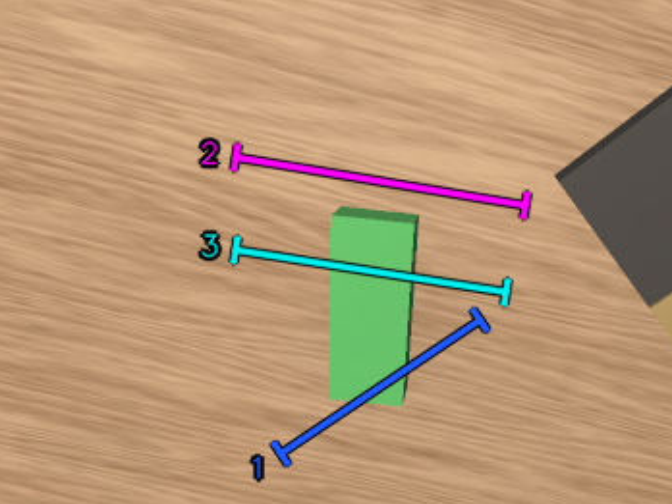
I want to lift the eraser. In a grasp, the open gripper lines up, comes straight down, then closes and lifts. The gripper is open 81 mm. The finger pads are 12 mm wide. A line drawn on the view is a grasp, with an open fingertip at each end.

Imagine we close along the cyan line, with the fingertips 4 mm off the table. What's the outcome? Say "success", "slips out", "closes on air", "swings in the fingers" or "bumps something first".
success
